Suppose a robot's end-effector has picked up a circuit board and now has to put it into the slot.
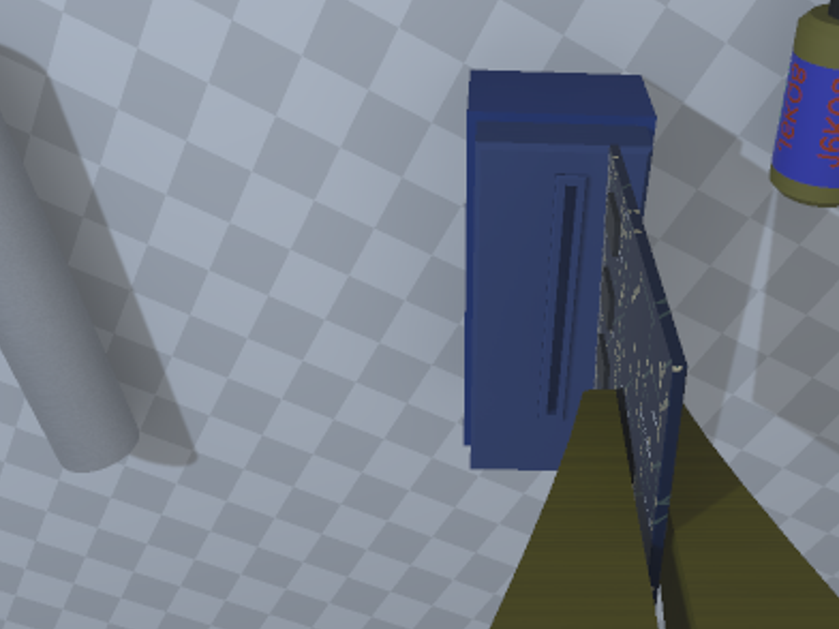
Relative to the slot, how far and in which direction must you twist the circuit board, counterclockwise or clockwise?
Twist it 2.0° clockwise.
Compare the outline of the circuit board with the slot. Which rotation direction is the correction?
Clockwise
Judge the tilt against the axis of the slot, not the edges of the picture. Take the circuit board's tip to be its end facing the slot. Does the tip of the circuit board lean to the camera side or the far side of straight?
It leans to the far side, by 4.0°.
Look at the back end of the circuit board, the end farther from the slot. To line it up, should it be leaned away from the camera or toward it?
Away
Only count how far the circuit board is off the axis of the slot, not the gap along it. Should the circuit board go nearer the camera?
No
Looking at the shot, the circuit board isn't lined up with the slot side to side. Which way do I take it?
Left
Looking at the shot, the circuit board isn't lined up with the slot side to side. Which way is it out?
Right
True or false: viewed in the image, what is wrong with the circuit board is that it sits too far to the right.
True
